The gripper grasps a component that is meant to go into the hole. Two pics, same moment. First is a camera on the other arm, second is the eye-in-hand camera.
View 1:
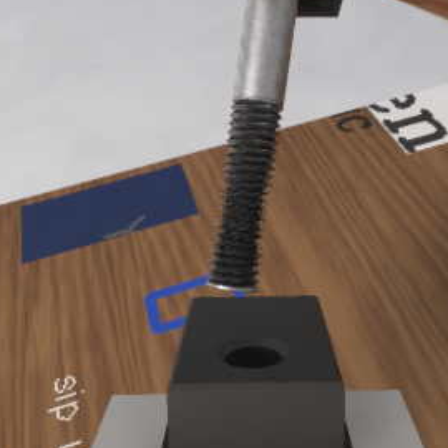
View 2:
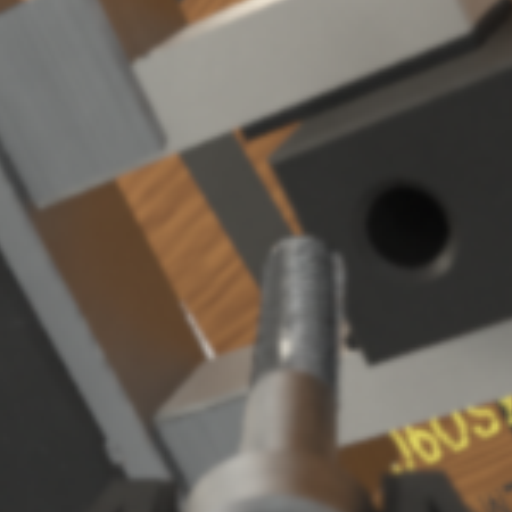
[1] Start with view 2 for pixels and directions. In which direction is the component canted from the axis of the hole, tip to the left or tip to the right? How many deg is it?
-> left, 15.7 degrees
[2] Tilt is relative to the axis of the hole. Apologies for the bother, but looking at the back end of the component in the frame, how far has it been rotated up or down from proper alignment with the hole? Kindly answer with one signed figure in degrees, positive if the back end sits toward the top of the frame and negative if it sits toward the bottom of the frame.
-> -2.3°
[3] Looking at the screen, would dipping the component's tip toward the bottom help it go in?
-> Yes
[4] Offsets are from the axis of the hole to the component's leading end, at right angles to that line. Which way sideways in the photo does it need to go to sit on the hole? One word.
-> right
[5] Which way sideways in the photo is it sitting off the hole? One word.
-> left
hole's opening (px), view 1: x=253, y=351
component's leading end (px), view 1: x=231, y=288
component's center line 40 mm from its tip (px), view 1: x=269, y=23
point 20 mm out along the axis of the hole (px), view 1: x=251, y=228
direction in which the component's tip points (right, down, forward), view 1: [-0.14, 0.99, -0.07]
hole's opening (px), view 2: x=404, y=232
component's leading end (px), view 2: x=304, y=270
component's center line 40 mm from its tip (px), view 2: x=285, y=488
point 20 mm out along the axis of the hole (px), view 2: x=349, y=307
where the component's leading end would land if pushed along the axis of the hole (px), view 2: x=341, y=225
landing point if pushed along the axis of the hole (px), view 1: x=233, y=369
